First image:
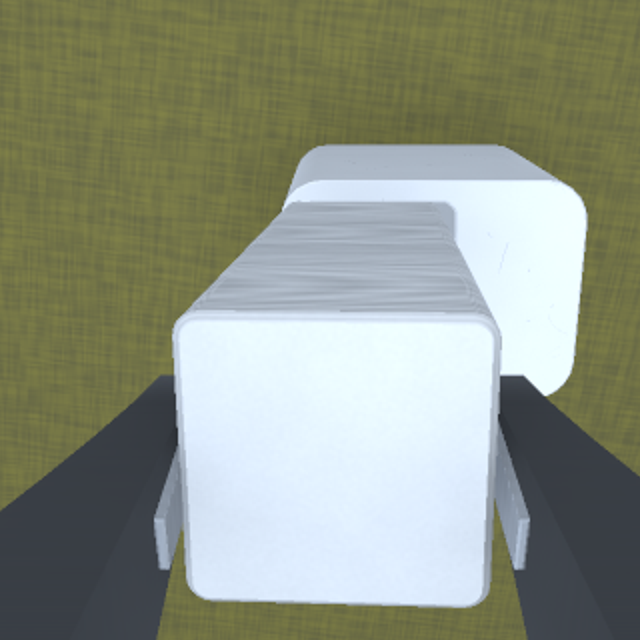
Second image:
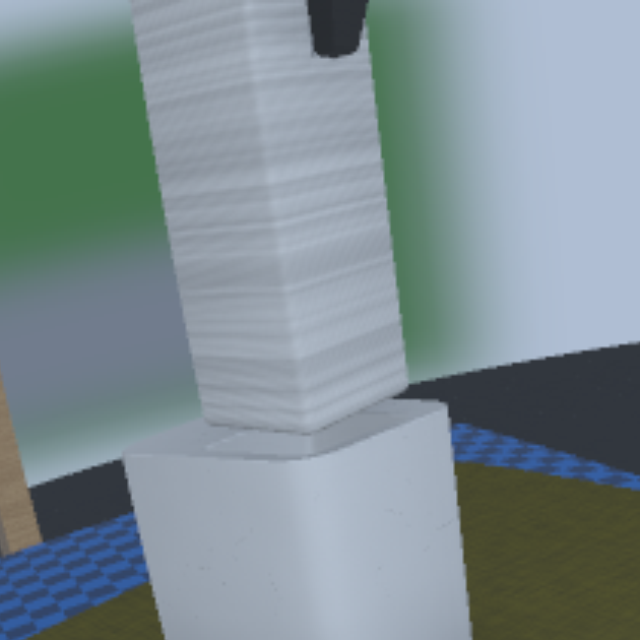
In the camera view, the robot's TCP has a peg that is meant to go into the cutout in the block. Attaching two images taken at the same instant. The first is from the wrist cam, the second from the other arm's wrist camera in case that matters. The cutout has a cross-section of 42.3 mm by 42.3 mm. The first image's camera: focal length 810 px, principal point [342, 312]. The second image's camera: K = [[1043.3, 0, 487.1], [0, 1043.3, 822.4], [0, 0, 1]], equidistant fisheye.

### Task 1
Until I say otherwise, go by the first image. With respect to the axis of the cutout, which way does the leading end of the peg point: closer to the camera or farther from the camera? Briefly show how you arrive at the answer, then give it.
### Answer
If it were straight, the peg would be seen about 16° from end-on
It's seen about 12° from end-on
Its tail end leans 16 - 12 = 4° closer to the camera, so its leading end points farther from the camera
=> Farther
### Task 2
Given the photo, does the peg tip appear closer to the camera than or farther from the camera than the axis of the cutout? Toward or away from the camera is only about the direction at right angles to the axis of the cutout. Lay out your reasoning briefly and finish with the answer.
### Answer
The first image: leading end at [361, 277], cutout at [377, 278]
The second image: leading end at [307, 406], cutout at [305, 430]
Let g be the gap along the axis, d the offset away from the first image's camera, and s the offset to the right in the first image
s ≈ -4.2 mm
In the first image it looks -0.8 mm out along the axis: 0.28 g + 0.96 d + 0.03 s = -0.8
In the second image it looks 6.5 mm out along the axis: 0.98 g + 0.17 d + 0.13 s = 6.5
Solving: g = 7.7 mm, d = -2.9 mm
=> Closer
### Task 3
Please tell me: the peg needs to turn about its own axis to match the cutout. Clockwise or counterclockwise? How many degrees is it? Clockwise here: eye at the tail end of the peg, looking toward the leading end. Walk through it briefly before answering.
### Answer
Across its leading end, its midline runs from [290, 277] to [434, 278]
Matched to the cutout, that would run from [290, 276] to [434, 278]
So it's rolled about 0°
=> 0 deg
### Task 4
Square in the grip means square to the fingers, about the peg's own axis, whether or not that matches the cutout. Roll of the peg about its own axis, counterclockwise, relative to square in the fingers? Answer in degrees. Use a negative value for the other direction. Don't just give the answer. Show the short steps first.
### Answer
Across its leading end, its midline runs from [290, 277] to [434, 278]
Square in the fingers, that would run from [290, 276] to [434, 278]
So it's rolled about 0°
=> 0
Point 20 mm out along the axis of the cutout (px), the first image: [380, 299]
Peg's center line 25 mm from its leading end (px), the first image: [358, 299]
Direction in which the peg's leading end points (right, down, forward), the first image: [0.05, -0.25, 0.97]
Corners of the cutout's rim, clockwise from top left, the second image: [198, 449], [303, 409], [413, 414], [307, 455]
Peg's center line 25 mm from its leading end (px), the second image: [292, 317]
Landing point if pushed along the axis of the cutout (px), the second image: [311, 433]
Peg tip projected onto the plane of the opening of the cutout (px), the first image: [361, 270]
